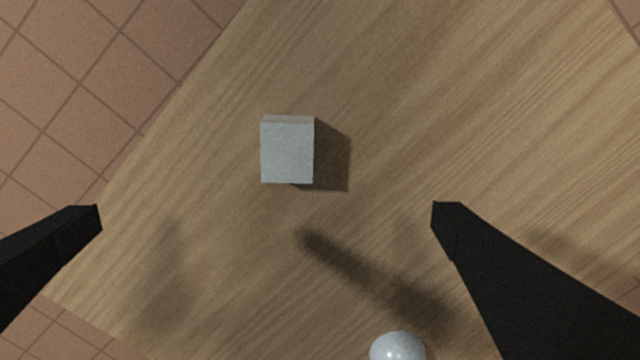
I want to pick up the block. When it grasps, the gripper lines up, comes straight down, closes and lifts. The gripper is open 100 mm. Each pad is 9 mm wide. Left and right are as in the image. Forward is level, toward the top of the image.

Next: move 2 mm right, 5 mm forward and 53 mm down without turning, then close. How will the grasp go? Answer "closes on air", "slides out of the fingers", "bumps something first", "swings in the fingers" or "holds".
holds

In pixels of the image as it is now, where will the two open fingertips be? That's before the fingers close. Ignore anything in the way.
(167, 148) and (402, 147)

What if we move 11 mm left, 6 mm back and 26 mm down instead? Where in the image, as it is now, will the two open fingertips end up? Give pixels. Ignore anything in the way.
(111, 198) and (381, 196)
